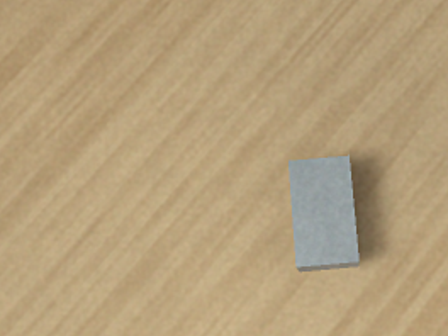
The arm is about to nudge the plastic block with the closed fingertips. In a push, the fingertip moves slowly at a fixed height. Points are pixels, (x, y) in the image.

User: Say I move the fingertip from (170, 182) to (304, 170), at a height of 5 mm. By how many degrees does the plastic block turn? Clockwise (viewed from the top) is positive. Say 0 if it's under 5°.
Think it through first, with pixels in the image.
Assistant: In the image, it goes mostly right.
The center of mass is at (324, 214).
The push's line passes above the center of mass.
Pushing right, above the center of mass, turns it clockwise.
Answer: 24
